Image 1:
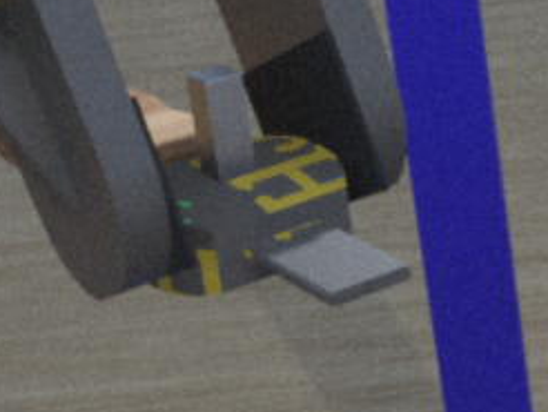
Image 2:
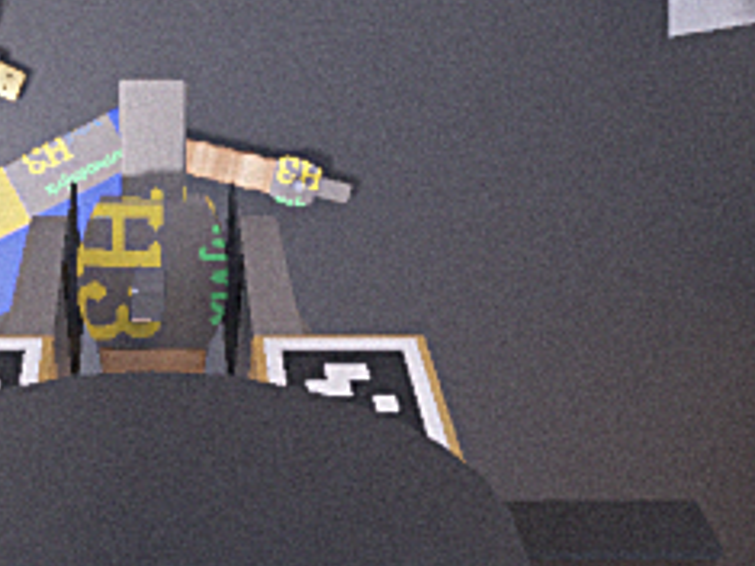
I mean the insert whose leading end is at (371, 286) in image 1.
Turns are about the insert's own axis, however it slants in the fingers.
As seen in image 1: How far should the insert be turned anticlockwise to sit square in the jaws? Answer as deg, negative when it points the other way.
3

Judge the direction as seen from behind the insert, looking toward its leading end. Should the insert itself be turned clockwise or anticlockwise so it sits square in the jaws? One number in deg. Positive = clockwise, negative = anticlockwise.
3

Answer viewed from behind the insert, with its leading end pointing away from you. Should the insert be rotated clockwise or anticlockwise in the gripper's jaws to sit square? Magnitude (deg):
Clockwise, 3 deg

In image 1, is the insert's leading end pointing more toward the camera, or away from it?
Toward
